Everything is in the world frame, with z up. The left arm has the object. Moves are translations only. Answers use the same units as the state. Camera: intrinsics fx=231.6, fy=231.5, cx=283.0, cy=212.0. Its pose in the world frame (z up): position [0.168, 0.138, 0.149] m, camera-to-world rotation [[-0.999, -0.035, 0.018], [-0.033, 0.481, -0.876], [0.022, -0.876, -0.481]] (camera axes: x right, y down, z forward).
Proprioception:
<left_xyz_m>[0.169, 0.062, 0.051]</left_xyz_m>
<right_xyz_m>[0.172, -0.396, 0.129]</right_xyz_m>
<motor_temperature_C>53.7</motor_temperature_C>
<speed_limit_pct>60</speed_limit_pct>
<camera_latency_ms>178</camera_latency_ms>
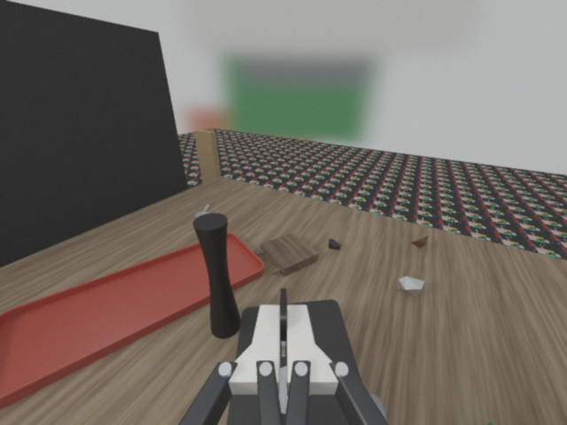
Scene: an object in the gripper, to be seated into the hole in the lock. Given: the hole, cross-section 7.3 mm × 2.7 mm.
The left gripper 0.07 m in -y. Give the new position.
[0.169, -0.008, 0.051]
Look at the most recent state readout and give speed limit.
60%
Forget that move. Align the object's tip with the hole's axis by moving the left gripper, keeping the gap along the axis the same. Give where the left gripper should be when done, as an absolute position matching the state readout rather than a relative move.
[0.168, 0.066, 0.051]
